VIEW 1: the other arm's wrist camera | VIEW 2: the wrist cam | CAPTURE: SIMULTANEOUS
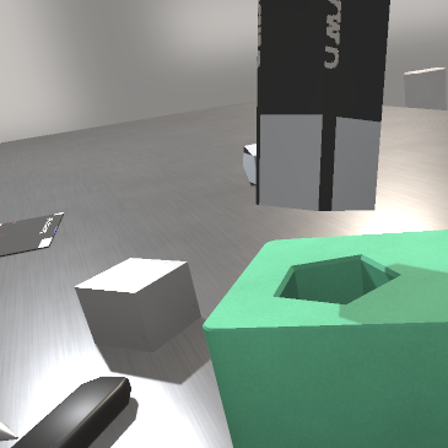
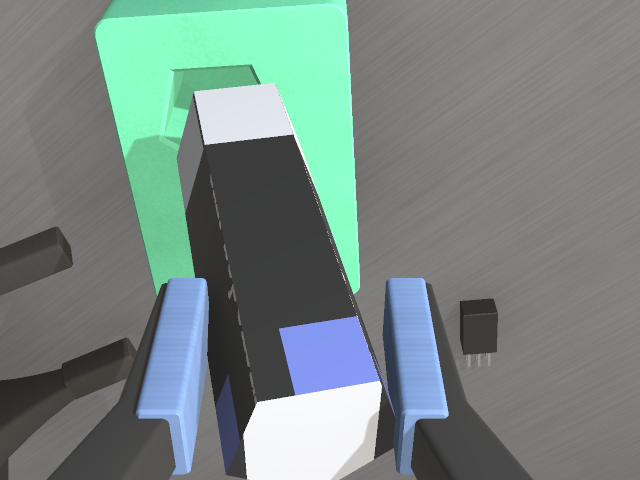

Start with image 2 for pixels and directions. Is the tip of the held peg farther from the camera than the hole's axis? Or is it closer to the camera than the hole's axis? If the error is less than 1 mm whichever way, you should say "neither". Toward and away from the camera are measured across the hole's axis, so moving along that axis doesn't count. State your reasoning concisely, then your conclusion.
Image 2: tip at (237, 133), hole at (218, 118)
Image 1: tip at (314, 205), hole at (334, 277)
Let g be the gap along the axis, d the offset away from image 2's camera, and s the offset to the right in image 2
s ≈ 5.1 mm
In image 2 it looks 2.3 mm out along the axis: 0.46 g + 0.89 d - 0.02 s = 2.3
In image 1 it looks 18.0 mm out along the axis: 0.93 g - 0.18 d + 0.33 s = 18.0
Solving: g = 16.4 mm, d = -5.8 mm
Answer: closer

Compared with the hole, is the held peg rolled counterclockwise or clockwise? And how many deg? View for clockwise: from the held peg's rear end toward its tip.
4° clockwise

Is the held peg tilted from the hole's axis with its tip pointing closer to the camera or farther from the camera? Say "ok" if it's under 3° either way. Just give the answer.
closer

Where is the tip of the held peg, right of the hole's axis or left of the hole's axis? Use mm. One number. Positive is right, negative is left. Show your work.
Tip at (237, 133), hole at (218, 118)
Gap along the axis ≈ 16.4 mm
Pushed straight in, it lands at (243, 101)
Its miss has a component of 21.3 px right
Scale that way ≈ 4.18 px/mm
Offset = 21.3 / 4.18 = 5.1 mm
Answer: 5.1
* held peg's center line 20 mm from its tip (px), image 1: (318, 118)
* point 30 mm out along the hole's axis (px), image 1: (319, 152)
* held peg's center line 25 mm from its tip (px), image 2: (256, 203)
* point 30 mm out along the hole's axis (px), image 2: (204, 182)
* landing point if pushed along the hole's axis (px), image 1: (323, 268)
